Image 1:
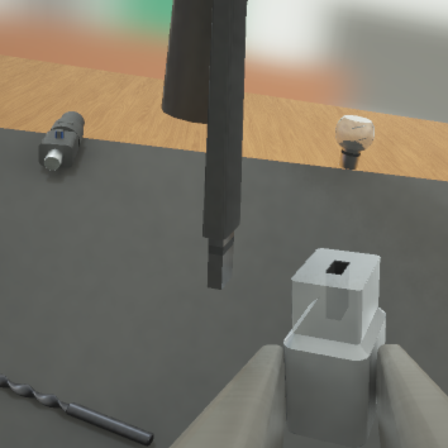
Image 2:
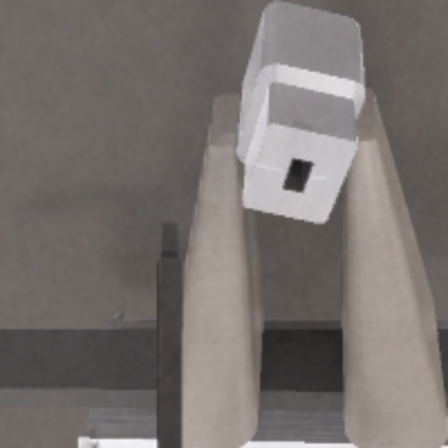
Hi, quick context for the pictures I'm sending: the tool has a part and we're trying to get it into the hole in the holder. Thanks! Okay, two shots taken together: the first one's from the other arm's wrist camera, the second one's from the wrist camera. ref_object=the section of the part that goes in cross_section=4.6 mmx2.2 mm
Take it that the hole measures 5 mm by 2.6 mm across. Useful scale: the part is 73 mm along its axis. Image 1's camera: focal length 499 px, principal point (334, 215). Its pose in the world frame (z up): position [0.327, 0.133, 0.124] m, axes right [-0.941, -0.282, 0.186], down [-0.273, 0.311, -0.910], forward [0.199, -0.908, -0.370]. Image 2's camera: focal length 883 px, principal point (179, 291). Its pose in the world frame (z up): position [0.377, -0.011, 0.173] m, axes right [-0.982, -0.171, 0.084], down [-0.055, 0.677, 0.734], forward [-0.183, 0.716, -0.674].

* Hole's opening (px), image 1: (337, 267)
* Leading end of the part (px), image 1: (219, 282)
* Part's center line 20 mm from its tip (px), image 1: (224, 154)
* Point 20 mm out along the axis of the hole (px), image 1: (338, 150)
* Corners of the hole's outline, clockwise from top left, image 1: (334, 260), (349, 262), (341, 274), (325, 272)
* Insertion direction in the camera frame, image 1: [0.00, 0.95, 0.33]
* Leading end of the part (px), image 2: (169, 234)
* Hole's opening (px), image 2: (297, 175)
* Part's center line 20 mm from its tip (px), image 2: (169, 342)
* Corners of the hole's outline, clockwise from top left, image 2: (293, 159), (312, 163), (302, 192), (282, 188)
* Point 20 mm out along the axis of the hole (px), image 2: (296, 282)
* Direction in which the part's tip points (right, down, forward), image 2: [-0.01, -0.72, 0.69]
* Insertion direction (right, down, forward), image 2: [0.10, -0.71, 0.70]
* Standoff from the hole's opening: 1.5 mm
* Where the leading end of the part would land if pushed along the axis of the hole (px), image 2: (170, 227)
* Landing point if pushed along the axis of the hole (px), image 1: (220, 290)
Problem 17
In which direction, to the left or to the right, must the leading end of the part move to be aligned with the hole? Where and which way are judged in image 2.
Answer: Right
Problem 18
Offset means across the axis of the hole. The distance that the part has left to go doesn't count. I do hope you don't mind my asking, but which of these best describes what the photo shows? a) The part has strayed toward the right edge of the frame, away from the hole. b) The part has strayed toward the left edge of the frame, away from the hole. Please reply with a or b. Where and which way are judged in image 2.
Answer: b
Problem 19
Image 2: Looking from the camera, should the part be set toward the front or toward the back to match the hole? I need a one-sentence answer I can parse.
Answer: It should be set toward the front.
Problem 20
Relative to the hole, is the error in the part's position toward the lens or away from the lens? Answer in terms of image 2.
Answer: Away from the lens
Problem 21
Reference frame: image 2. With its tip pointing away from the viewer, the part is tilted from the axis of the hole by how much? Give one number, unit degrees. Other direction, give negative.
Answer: 0
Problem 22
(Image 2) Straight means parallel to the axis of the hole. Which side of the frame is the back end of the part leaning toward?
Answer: Right
